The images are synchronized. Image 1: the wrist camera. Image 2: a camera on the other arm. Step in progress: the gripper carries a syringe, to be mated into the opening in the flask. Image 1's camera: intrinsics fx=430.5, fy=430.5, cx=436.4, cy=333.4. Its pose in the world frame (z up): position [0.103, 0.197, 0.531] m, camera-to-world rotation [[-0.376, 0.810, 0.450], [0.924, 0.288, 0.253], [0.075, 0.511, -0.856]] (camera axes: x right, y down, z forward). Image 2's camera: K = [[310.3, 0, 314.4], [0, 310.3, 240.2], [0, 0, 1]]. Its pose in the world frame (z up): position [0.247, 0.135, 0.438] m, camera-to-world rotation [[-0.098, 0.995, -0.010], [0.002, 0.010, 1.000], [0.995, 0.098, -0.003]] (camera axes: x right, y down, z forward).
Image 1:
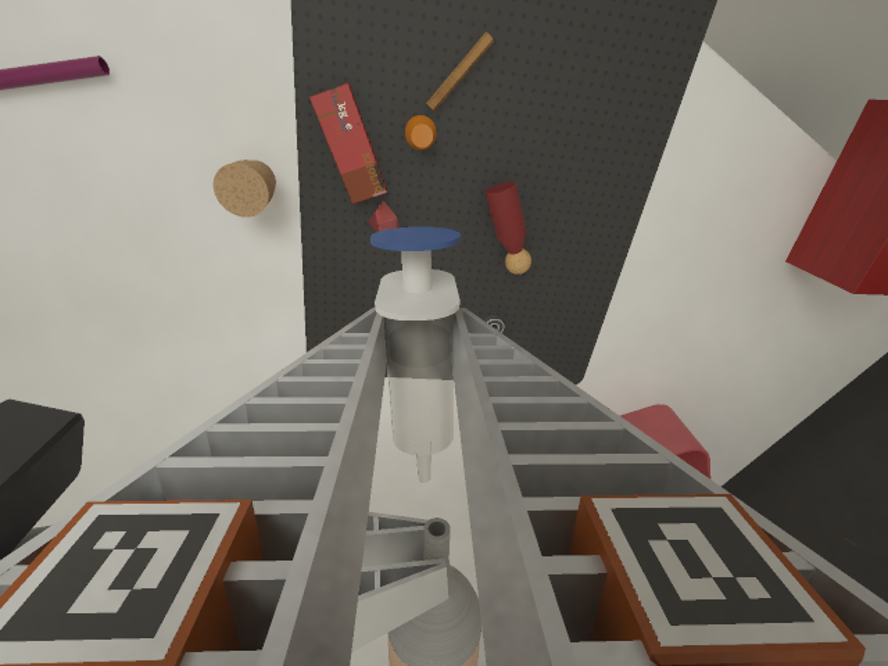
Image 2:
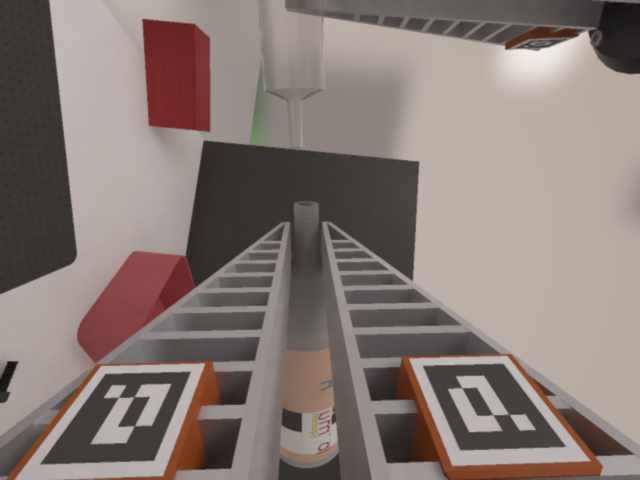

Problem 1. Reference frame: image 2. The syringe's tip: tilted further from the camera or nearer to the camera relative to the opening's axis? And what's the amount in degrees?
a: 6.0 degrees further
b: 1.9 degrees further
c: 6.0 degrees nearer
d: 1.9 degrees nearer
b
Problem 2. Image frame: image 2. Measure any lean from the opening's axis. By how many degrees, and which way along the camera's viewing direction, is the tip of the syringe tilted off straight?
1.9° away from the camera
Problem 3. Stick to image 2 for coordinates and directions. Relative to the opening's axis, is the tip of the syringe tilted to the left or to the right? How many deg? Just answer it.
1.9 degrees right
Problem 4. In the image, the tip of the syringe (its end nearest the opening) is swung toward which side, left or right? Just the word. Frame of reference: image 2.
right
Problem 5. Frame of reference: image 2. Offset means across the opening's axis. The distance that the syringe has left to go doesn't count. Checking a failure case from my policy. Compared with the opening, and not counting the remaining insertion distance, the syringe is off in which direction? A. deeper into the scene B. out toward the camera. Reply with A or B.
B
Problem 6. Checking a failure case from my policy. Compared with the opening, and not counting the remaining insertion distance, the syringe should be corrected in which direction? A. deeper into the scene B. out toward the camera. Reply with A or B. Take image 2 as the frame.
A
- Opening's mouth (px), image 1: x=437, y=528
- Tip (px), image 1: x=424, y=478
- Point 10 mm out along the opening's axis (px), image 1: x=437, y=508
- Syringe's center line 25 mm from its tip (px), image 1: x=422, y=418
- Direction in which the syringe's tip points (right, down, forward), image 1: [0.02, 0.91, 0.41]
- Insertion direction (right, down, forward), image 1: [-0.02, 0.90, 0.44]
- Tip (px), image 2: x=297, y=147
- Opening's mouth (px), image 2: x=306, y=204
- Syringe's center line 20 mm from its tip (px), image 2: x=294, y=85
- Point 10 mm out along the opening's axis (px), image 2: x=306, y=178
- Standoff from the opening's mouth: 21.7 mm
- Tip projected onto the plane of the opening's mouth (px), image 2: x=297, y=206
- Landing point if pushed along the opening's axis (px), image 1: x=424, y=522
